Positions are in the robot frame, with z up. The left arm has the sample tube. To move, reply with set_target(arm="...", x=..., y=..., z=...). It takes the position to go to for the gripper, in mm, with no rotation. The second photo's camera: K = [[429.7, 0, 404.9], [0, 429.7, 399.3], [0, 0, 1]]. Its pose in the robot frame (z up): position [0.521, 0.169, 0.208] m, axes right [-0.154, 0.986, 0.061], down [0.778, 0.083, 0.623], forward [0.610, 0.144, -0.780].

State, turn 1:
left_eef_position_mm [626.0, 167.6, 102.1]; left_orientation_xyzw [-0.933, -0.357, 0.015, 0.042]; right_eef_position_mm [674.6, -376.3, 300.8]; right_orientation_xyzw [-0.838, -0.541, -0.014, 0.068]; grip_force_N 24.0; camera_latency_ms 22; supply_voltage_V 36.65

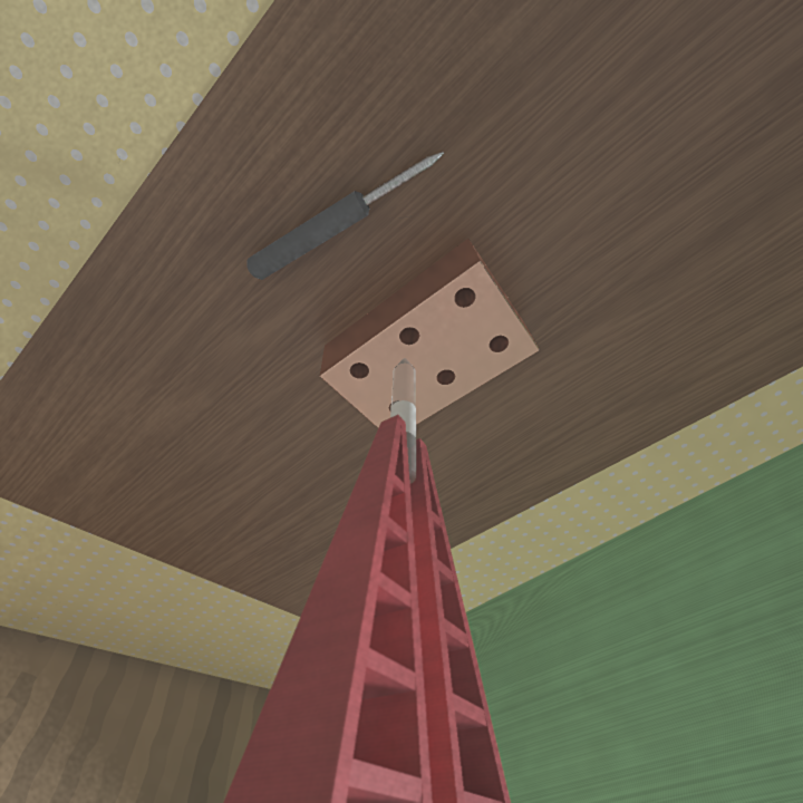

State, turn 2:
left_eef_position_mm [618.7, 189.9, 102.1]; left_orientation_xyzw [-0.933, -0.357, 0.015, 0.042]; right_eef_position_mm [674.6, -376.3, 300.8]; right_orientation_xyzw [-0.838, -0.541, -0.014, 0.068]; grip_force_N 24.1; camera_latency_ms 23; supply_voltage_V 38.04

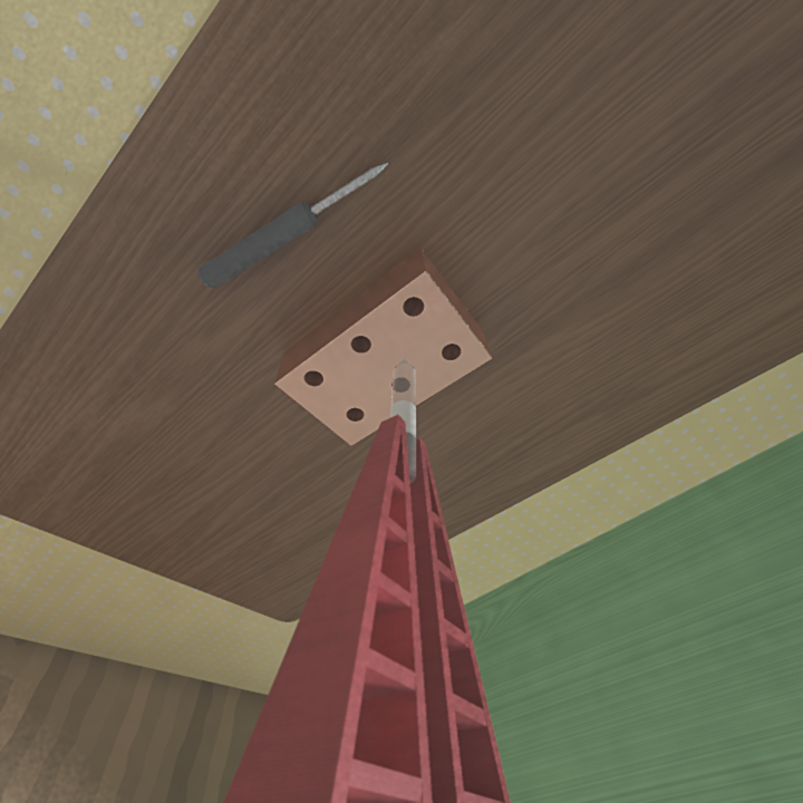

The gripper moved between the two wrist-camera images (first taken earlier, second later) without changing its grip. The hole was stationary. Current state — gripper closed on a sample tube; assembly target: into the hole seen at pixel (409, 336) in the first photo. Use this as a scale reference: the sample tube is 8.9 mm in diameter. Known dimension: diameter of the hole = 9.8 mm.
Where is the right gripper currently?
[674.6, -376.3, 300.8]
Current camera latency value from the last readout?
23 ms
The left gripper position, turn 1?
[626.0, 167.6, 102.1]
